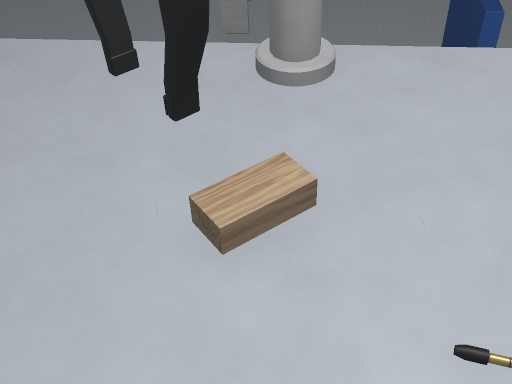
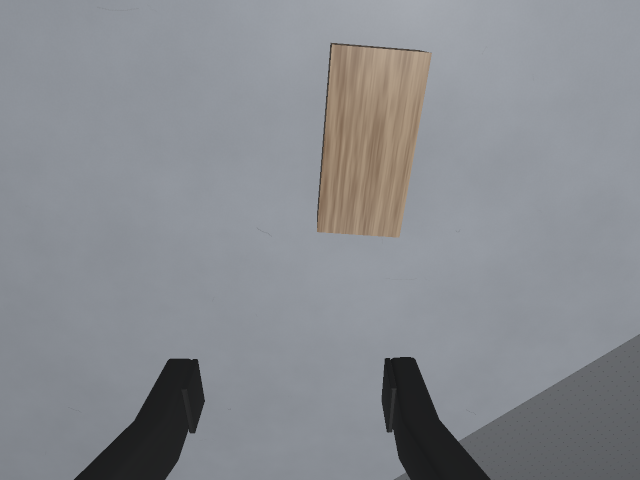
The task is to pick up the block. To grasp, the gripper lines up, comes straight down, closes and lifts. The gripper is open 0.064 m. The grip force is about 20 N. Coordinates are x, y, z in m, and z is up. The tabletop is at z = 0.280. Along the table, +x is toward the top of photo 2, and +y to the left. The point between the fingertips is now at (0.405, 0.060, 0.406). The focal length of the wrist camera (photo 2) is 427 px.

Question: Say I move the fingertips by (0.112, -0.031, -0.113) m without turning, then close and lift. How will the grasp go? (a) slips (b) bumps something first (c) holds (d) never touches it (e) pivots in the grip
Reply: a

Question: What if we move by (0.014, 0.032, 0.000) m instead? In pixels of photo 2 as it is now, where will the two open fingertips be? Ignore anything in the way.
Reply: (103, 349) and (291, 348)

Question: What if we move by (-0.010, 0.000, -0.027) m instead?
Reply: (220, 351) and (372, 350)
